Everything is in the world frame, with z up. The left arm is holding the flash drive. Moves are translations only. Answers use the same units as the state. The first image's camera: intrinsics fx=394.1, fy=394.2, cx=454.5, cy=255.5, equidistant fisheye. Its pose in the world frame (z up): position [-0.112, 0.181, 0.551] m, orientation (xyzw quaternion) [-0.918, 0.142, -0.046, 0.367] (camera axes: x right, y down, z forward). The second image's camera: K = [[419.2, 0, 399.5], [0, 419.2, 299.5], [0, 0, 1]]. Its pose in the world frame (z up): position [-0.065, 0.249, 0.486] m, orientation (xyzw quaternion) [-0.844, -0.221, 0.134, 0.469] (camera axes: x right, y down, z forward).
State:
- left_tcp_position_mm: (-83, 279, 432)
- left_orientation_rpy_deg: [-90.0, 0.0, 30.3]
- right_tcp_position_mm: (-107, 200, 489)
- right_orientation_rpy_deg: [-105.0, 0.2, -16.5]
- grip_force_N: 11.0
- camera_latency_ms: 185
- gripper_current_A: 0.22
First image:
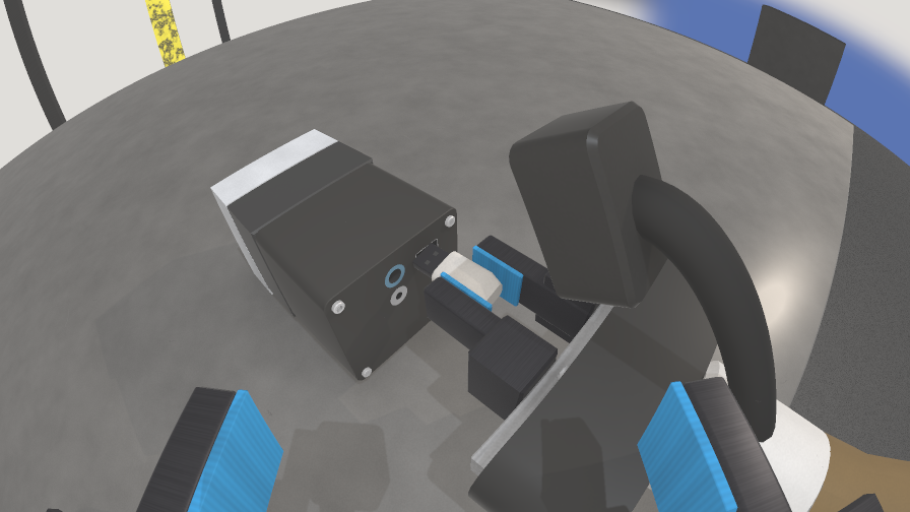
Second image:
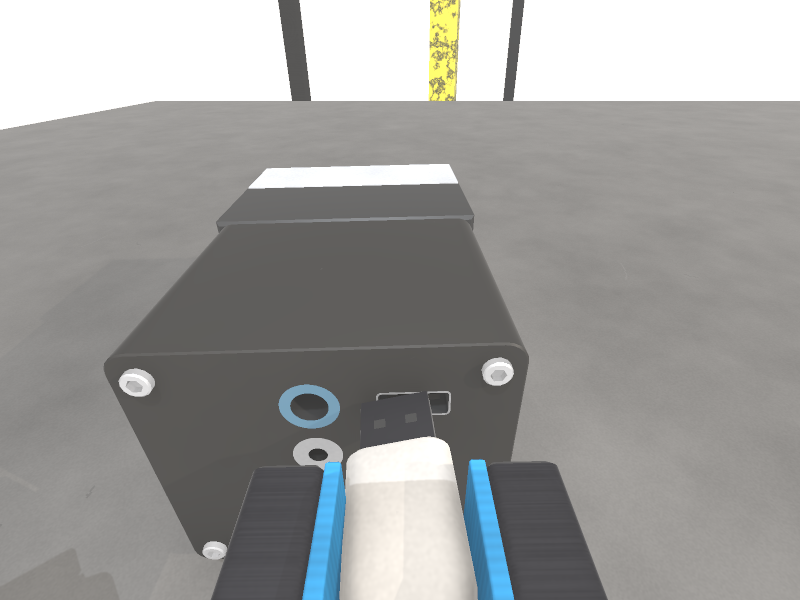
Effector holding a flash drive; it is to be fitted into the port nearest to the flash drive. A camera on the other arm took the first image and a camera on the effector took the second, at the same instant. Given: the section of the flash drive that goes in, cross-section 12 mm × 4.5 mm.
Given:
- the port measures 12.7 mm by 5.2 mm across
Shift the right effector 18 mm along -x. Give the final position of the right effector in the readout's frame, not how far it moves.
(-125, 200, 489)
